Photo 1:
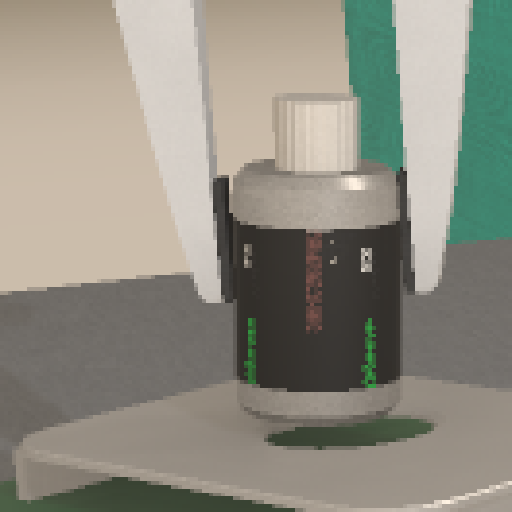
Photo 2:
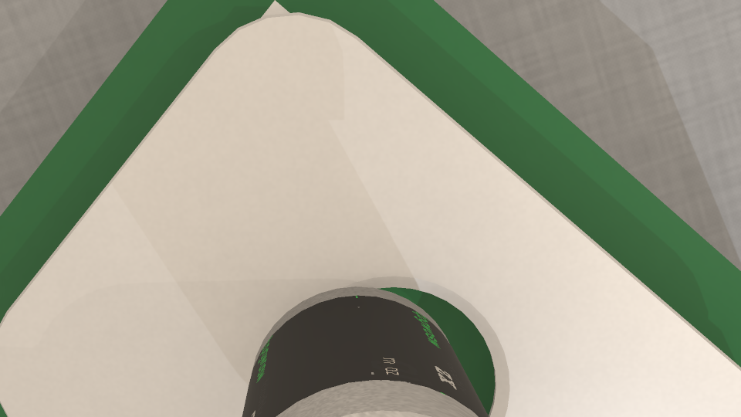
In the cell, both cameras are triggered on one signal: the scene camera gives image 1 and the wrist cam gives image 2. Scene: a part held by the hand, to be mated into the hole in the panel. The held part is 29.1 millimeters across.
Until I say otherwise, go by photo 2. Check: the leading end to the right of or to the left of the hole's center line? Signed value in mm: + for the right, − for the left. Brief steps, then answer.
Leading end at (354, 381), hole at (393, 389)
Gap along the axis ≈ 2.6 mm
Pushed straight in, it lands at (355, 374)
Its miss has a component of 38.1 px to the left
Scale that way ≈ 6.84 px/mm
Offset = 38.1 / 6.84 = 5.6 mm
So: -5.6
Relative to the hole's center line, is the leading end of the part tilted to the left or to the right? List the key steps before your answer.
Leading end at (354, 381)
10 mm back along its center line: (358, 412)
If it were straight, that would be at (353, 412)
The difference has a component of 5.9 px to the right
At about 7.74 px/mm, that's 5.9 / 7.74 = 0.8 mm
Its back end leans asin(0.8 / 10) = 5° that way, so its leading end points to the left
So: left
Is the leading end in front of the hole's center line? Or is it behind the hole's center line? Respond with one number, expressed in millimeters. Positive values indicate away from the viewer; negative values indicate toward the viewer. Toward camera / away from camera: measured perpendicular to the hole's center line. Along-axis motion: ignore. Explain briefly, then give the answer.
Photo 2: leading end at (354, 381), hole at (393, 389)
Photo 1: leading end at (318, 410), hole at (349, 425)
Let g be the gap along the axis, d the offset away from photo 2's camera, and s the offset to the right in photo 2
s ≈ -5.6 mm
In photo 2 it looks -1.4 mm out along the axis: 0.39 g + 0.92 d + 0.06 s = -1.4
In photo 1 it looks 3.2 mm out along the axis: 0.98 g - 0.22 d - 0.03 s = 3.2
Solving: g = 2.6 mm, d = -2.3 mm
So: -2.3
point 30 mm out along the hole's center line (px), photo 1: (335, 258)
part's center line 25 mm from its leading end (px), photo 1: (317, 270)
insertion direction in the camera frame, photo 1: [0.06, 0.96, 0.26]
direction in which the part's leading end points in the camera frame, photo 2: [-0.08, -0.16, 0.98]
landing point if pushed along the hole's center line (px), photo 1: (319, 424)
